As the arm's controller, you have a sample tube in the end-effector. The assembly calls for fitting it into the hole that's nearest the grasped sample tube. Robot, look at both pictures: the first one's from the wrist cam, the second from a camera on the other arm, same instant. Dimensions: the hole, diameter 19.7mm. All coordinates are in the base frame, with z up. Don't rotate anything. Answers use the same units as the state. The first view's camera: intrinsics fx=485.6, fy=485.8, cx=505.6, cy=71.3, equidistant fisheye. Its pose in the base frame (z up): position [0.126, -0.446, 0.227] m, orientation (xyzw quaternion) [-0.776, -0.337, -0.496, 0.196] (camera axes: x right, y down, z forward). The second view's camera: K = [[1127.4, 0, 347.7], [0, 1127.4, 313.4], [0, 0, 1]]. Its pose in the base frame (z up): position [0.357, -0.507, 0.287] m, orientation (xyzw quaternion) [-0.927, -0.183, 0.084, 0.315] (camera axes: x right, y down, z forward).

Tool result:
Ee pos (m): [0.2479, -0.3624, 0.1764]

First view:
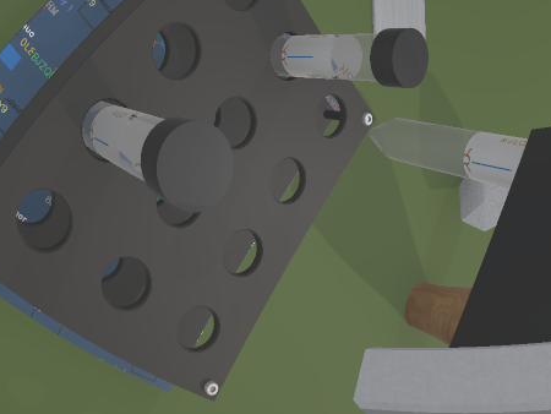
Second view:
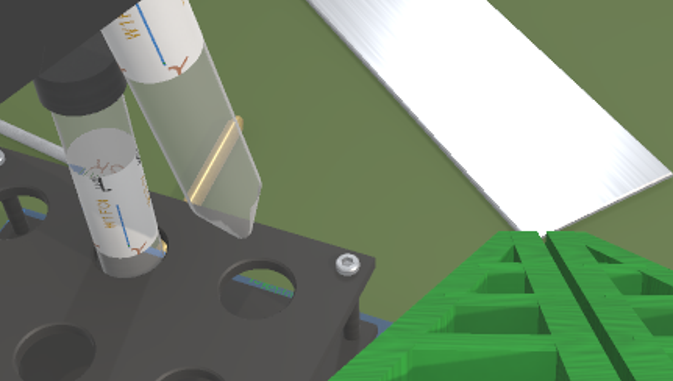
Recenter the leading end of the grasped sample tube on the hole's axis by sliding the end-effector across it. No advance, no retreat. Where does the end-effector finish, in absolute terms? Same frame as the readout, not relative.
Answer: [0.2458, -0.3576, 0.1764]

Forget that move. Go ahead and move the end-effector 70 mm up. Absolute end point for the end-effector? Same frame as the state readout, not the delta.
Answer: [0.2479, -0.3624, 0.2464]
